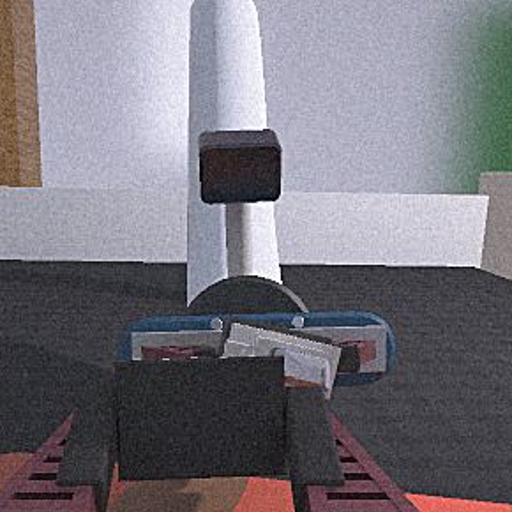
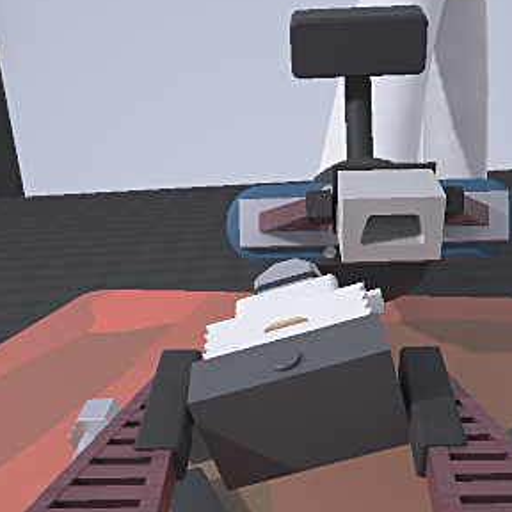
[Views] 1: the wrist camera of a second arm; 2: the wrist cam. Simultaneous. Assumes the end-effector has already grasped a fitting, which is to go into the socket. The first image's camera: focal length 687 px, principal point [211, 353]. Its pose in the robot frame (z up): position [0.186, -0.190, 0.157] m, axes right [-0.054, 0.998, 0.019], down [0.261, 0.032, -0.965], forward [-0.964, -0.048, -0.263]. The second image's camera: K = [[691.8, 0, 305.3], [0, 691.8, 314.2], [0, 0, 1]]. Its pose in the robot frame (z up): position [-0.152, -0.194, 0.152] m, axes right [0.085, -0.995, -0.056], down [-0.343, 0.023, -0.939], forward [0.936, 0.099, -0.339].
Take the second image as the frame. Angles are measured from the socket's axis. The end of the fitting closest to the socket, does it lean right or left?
It leans left.
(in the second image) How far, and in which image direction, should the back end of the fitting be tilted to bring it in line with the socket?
3° to the left
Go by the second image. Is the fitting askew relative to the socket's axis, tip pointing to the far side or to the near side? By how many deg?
Far side, 1°
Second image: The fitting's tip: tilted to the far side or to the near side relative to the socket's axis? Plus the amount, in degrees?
Far side, 1°
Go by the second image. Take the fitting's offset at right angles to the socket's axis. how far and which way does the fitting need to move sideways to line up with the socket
29.2 mm right
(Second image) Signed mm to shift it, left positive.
-29.2 mm
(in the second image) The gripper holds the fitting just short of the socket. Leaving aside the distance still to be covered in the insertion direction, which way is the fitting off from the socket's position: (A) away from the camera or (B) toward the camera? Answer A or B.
B
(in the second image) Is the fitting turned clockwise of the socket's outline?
No.
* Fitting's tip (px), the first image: [308, 373]
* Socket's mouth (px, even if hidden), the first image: [197, 401]
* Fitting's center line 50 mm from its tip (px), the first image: [273, 357]
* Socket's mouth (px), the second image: [392, 230]
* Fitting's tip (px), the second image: [287, 267]
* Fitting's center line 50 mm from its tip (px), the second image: [300, 387]
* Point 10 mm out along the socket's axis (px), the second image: [397, 245]
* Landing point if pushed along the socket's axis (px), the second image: [286, 223]
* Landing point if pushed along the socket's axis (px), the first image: [331, 384]
